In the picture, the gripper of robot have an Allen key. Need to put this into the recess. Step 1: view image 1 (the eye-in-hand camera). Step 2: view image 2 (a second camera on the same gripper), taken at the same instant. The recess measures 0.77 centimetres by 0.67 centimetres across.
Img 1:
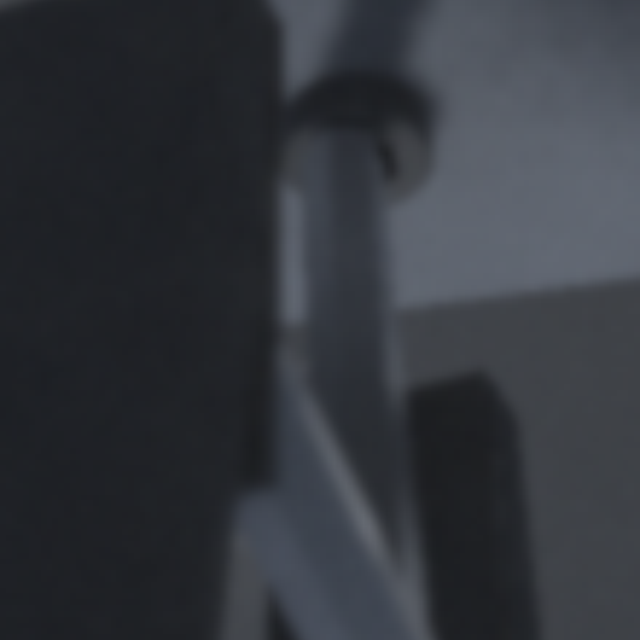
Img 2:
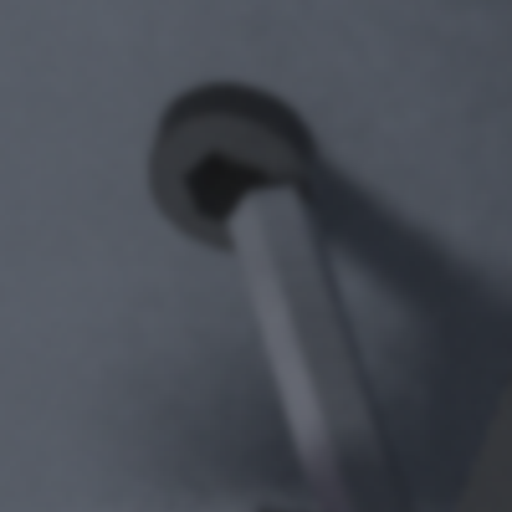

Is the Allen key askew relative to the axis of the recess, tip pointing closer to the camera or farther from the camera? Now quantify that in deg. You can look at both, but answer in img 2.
6° closer
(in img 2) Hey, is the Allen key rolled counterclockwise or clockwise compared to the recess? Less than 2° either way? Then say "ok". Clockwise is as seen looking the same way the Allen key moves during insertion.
Counterclockwise
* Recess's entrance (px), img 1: x=357, y=165
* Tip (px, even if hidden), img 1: x=342, y=158
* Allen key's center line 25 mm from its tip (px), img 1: x=350, y=297
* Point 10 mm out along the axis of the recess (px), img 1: x=359, y=253
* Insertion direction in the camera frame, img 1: [0.00, -0.78, 0.62]
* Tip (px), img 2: x=270, y=212
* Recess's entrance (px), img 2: x=230, y=190
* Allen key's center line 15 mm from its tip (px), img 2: x=317, y=359
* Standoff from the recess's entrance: 2.2 mm
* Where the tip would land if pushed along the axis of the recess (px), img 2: x=273, y=195
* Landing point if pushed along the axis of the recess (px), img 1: x=342, y=139
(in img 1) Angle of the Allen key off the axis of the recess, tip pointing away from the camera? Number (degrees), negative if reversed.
22
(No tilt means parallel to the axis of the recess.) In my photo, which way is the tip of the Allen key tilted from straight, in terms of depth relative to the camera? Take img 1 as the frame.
Away from the camera
